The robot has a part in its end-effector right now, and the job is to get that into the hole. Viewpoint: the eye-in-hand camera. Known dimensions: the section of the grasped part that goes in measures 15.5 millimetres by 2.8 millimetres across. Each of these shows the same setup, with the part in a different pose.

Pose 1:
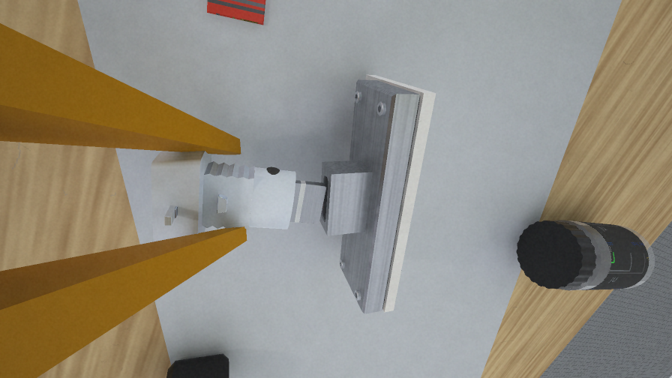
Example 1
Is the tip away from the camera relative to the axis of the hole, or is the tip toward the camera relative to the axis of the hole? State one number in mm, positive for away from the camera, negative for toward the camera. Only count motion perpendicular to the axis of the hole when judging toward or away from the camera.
0
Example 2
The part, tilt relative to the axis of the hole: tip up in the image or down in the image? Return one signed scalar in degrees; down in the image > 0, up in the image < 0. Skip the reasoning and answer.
9.1

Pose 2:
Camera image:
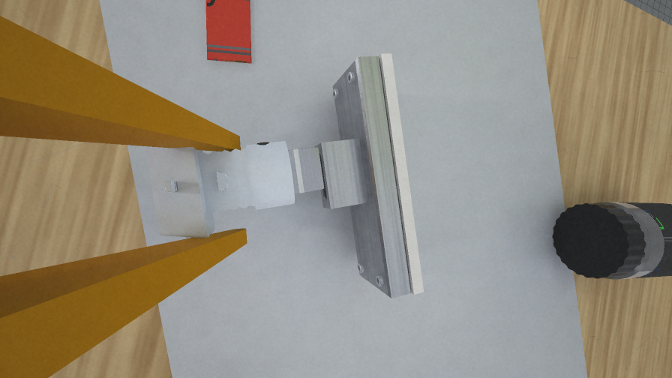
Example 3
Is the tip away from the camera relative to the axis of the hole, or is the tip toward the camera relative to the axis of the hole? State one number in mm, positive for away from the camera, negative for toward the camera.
-6
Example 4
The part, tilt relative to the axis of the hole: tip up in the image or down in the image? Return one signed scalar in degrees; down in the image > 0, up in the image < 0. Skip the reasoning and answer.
0.0

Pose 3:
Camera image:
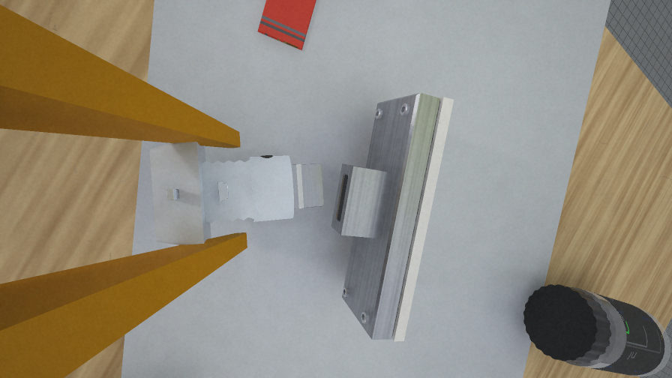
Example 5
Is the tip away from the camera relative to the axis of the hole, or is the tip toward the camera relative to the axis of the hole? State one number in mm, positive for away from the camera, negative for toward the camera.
3
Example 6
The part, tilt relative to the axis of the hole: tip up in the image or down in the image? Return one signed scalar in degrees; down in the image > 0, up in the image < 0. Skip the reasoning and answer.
-11.3

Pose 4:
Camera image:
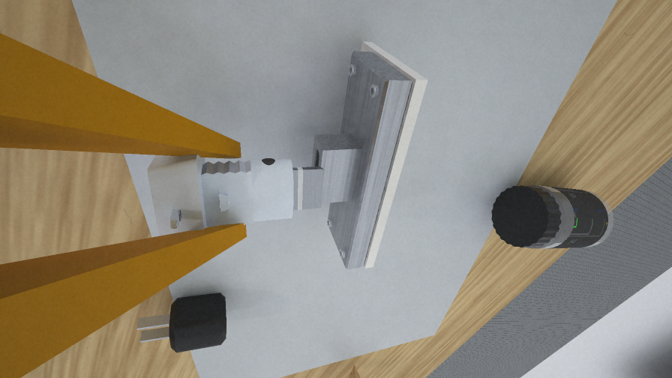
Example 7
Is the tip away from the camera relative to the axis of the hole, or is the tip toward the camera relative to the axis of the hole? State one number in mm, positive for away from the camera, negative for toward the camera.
-8
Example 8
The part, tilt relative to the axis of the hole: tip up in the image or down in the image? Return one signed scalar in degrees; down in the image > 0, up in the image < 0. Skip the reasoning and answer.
1.0

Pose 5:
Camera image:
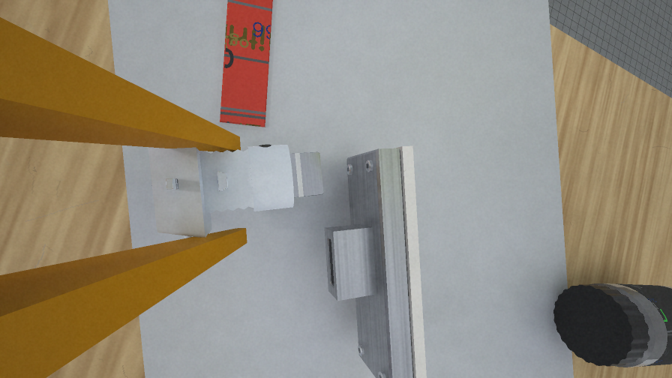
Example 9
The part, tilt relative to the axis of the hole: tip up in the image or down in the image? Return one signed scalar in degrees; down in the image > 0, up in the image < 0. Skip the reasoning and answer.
-1.7
